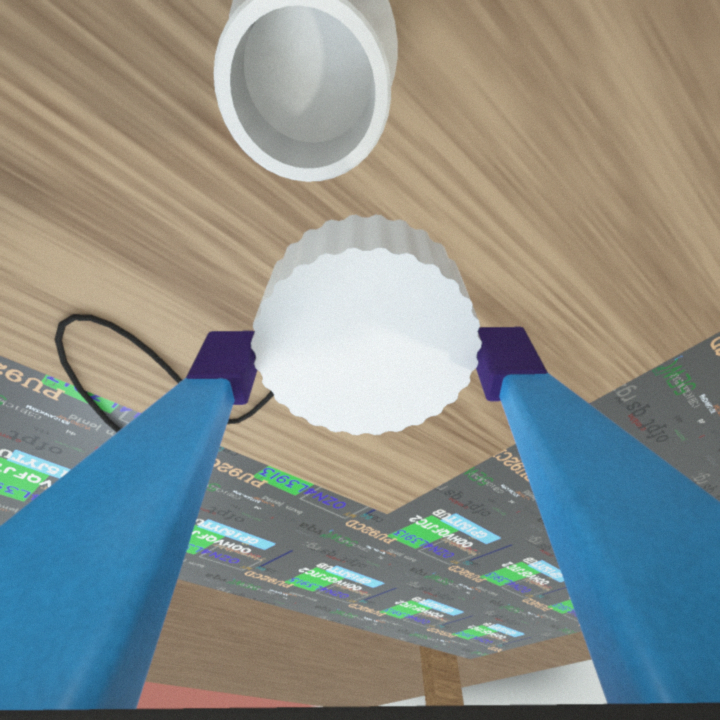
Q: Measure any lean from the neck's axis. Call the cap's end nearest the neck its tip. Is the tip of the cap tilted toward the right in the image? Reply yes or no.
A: yes
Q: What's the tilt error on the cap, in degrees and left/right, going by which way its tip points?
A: 2.1° right
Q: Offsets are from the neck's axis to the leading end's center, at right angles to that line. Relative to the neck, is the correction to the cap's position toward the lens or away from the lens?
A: Toward the lens
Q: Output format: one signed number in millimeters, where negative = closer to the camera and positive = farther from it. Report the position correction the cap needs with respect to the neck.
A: -35.5
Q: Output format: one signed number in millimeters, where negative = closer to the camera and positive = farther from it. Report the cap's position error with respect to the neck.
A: 35.5
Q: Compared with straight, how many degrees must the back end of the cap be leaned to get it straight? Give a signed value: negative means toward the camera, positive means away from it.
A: +7.3°
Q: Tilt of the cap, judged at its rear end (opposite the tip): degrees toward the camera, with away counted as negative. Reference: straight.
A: 7.3°
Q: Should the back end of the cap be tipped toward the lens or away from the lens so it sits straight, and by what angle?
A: Away from the lens, 7.3°
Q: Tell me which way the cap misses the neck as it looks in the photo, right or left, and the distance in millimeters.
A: Right, 15.5 millimeters
